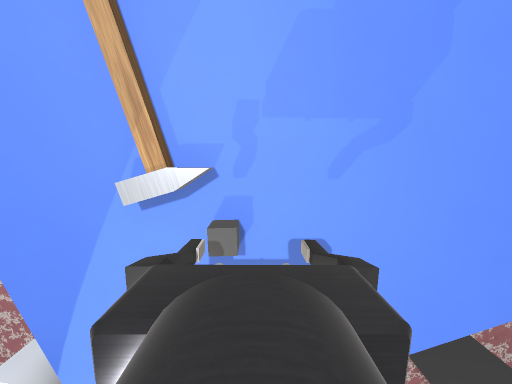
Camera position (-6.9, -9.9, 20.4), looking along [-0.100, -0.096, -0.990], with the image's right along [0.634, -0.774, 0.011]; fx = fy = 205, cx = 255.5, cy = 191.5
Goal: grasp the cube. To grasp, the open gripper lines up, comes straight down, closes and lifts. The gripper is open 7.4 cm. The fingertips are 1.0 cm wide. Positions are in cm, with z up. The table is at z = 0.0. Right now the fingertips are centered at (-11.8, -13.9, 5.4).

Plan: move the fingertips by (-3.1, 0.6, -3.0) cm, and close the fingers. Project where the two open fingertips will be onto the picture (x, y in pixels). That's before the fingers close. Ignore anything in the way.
(186, 253) and (266, 253)

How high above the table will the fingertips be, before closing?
2.3 cm

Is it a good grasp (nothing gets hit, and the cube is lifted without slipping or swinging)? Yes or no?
Yes

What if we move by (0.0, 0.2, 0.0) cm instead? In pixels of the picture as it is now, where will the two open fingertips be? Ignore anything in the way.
(202, 243) and (298, 244)

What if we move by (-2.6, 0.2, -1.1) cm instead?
(186, 261) and (275, 262)

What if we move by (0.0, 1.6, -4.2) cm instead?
(201, 217) and (278, 218)

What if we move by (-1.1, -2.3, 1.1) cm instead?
(217, 281) and (318, 281)

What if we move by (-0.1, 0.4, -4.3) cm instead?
(211, 226) and (287, 226)

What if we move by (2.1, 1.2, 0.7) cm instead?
(206, 218) and (309, 218)
